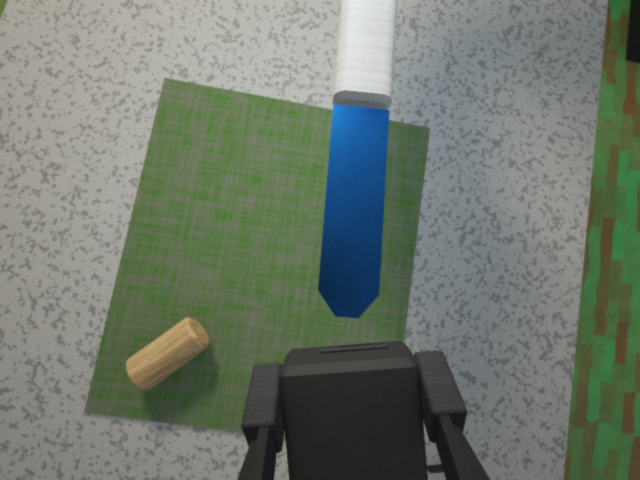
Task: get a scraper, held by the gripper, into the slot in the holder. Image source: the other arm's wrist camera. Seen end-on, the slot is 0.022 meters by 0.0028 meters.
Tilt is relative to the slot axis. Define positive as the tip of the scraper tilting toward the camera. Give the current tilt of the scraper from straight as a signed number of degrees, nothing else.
10.4
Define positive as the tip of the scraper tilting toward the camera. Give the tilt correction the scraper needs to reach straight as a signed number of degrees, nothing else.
-10.4
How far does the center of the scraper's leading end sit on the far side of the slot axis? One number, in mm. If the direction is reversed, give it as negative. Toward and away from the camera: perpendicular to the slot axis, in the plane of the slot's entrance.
-1
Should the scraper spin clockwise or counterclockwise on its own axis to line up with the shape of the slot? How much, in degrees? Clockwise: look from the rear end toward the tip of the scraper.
4.4° clockwise
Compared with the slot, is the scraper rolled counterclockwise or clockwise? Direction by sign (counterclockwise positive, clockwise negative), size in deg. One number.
4.4
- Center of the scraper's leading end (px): [346, 317]
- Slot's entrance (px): [353, 348]
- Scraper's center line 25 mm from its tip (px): [352, 241]
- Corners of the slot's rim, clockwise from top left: [320, 349], [386, 344], [388, 347], [320, 353]
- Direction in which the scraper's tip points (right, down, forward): [-0.08, 0.99, -0.15]
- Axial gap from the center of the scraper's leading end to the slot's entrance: 11 mm
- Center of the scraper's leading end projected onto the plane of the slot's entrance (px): [349, 350]
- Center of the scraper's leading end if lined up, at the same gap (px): [350, 316]
